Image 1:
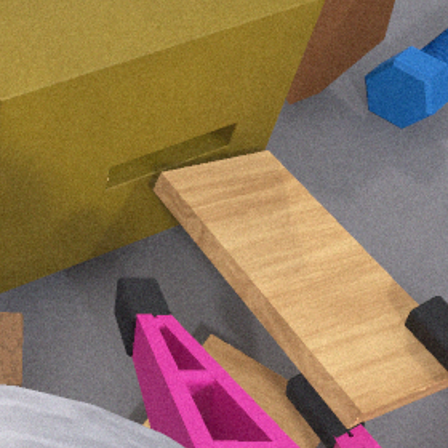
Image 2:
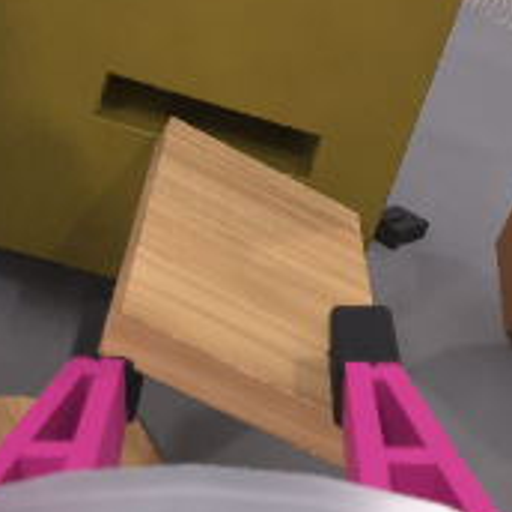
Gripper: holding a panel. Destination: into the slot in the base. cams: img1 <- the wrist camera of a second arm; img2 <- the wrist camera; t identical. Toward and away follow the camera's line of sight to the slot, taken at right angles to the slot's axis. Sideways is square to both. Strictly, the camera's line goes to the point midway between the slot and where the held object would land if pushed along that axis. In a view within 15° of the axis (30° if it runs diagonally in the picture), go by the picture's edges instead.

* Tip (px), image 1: (211, 169)
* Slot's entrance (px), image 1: (172, 156)
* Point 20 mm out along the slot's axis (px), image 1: (212, 202)
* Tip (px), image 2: (257, 180)
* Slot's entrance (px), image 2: (208, 127)
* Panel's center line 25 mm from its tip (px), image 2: (255, 229)
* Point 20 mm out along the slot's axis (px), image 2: (203, 161)
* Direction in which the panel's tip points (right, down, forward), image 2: [0.02, -0.43, 0.90]
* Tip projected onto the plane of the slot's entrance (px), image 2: (257, 171)
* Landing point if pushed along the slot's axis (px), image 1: (201, 158)
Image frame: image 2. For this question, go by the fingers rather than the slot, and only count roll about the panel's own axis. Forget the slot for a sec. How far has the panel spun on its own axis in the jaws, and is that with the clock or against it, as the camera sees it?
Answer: 28 degrees with the clock
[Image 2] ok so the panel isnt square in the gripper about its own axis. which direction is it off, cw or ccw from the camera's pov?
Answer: cw
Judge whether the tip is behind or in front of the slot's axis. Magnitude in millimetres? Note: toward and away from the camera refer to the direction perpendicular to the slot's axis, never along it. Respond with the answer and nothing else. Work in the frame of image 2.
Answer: 8 mm behind
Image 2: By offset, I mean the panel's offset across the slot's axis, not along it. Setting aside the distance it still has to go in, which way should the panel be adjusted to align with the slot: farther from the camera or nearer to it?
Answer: Nearer
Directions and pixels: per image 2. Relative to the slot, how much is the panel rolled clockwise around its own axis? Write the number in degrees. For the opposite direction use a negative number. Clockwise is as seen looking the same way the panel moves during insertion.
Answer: 11
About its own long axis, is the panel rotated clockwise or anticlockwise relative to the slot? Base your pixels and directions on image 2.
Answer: Clockwise
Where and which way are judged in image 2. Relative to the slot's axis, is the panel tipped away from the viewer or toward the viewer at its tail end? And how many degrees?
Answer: 0°
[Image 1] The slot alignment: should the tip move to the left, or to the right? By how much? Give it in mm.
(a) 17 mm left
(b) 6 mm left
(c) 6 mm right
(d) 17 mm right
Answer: b
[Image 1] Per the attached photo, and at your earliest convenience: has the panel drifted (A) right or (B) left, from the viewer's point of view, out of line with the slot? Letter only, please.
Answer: A
